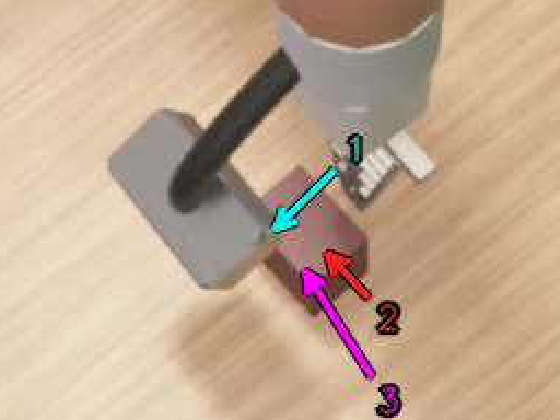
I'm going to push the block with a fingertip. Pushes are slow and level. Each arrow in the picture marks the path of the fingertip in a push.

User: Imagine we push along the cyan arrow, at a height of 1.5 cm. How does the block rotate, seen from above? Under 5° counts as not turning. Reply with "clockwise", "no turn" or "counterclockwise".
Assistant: counterclockwise
